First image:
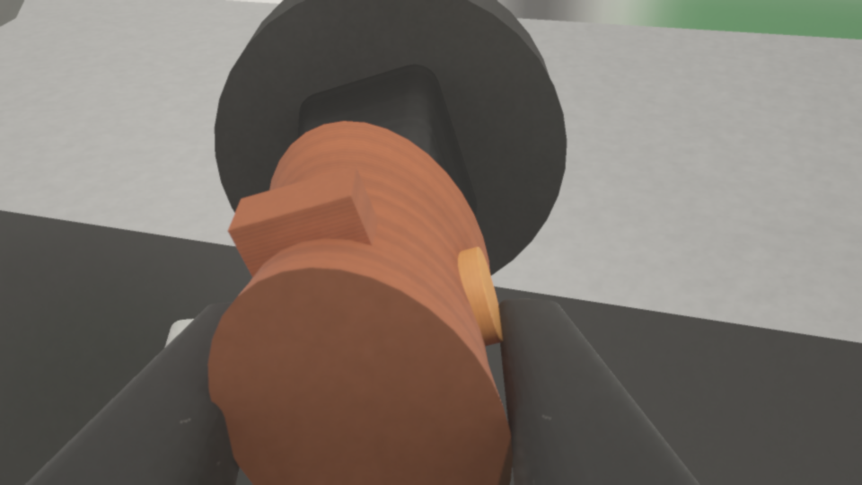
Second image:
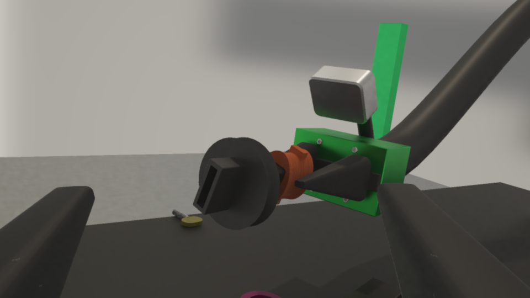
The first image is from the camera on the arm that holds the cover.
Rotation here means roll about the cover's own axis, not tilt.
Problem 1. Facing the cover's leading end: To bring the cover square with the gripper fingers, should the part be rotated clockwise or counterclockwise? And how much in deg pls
17° counterclockwise
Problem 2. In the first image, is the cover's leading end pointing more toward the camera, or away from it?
Away
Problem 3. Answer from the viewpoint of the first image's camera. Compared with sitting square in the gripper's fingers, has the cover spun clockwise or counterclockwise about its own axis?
Counterclockwise
